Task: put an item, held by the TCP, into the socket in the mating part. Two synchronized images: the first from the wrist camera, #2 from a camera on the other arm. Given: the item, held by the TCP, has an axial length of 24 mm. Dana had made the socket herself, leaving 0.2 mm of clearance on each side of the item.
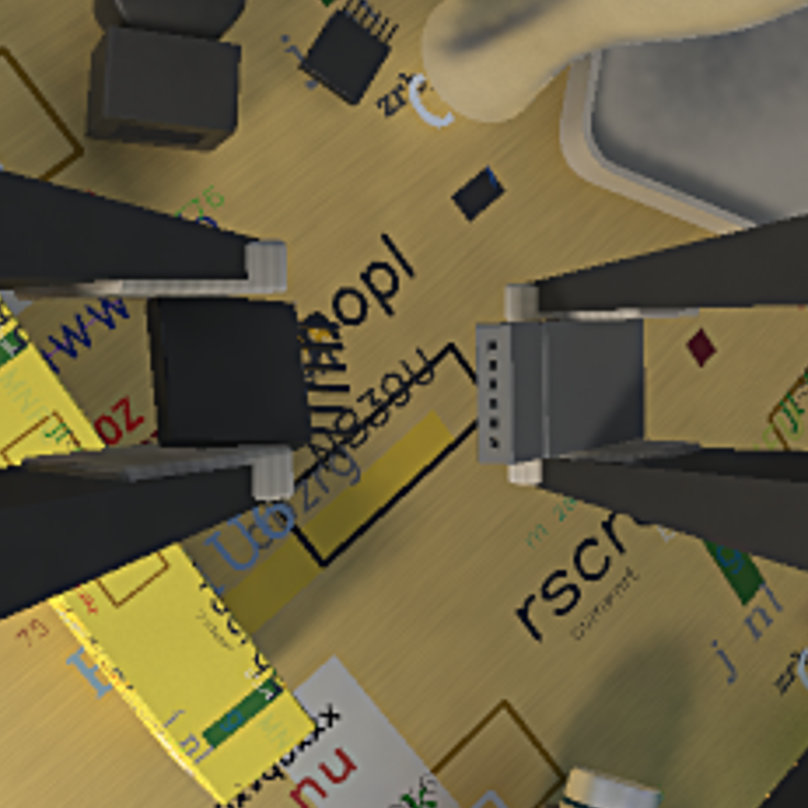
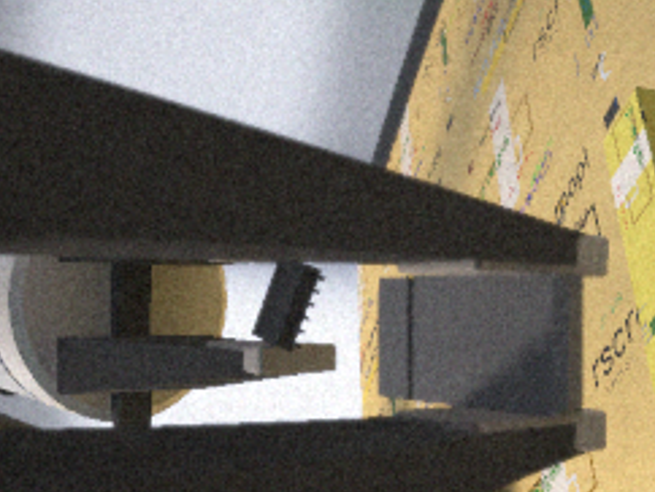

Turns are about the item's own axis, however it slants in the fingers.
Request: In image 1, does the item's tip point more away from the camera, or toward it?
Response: Away
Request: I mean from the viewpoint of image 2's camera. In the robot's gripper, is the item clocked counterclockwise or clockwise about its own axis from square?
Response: Clockwise
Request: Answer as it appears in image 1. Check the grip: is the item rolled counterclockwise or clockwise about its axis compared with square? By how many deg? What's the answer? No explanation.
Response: Counterclockwise, 19°
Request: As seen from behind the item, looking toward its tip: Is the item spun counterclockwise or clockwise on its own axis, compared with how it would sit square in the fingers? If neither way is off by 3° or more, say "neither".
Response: Counterclockwise
